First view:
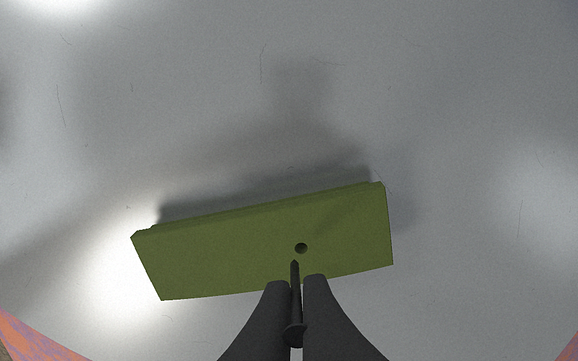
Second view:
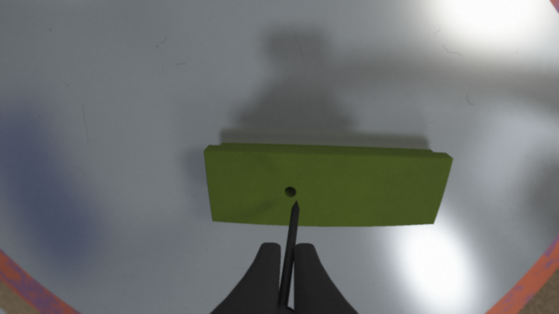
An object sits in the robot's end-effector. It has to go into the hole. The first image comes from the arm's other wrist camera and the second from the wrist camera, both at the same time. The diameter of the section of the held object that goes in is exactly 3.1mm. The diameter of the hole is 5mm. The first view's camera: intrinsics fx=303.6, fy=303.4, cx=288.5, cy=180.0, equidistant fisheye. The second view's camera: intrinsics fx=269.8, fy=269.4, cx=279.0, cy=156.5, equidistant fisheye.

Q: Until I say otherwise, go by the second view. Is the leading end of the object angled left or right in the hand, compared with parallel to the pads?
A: right

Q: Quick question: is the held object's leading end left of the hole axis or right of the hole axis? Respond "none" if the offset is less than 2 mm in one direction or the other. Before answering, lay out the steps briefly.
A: Leading end at [296, 200], hole at [289, 192]
Gap along the axis ≈ 6.9 mm
Pushed straight in, it lands at [296, 192]
Its miss has a component of 6.7 px right
Scale that way ≈ 2.43 px/mm
Offset = 6.7 / 2.43 = 2.8 mm
Answer: right

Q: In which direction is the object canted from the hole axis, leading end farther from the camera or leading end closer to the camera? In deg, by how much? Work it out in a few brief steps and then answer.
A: If it were straight, the object would be seen about 32° from end-on
It's seen about 42° from end-on
Its back end leans 42 - 32 = 10° farther from the camera, so its leading end points closer to the camera
Answer: closer, 10 degrees

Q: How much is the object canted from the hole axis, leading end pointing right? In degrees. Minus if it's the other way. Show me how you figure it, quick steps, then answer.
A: Leading end at [296, 200]
30 mm back along its center line: [288, 263]
If it were straight, that would be at [296, 253]
The difference has a component of 7.4 px left
At about 3.31 px/mm, that's 7.4 / 3.31 = 2.2 mm
Its back end leans asin(2.2 / 30) = 4° that way, so its leading end points right
Answer: 4
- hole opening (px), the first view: [301, 248]
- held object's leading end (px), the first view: [294, 259]
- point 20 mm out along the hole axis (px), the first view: [301, 279]
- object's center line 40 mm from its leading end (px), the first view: [297, 320]
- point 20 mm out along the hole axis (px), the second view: [288, 220]
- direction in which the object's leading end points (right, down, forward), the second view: [0.13, -0.53, 0.84]
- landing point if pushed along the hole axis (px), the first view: [294, 250]
